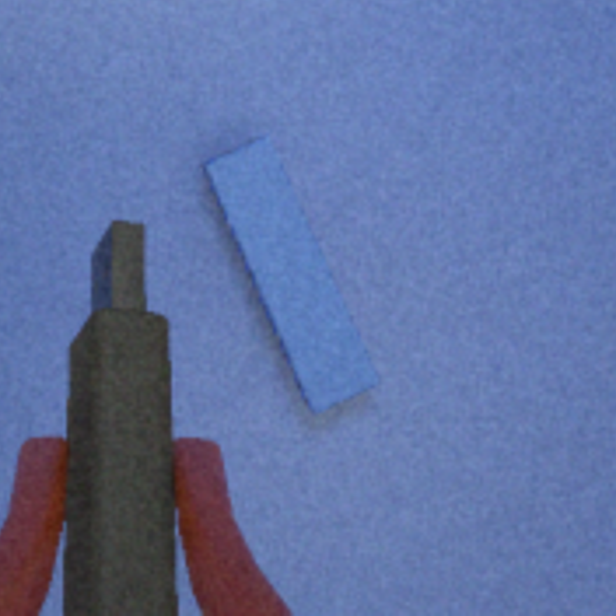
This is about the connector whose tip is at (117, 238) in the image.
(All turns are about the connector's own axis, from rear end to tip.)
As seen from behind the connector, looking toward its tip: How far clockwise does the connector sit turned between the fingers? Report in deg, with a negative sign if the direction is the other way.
14.7
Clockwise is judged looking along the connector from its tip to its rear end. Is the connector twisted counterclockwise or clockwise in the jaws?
Counterclockwise
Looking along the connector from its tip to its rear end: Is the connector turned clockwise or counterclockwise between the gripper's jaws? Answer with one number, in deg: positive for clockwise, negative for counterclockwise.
-14.7
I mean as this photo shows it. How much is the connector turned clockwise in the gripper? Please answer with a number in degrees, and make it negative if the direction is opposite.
14.7
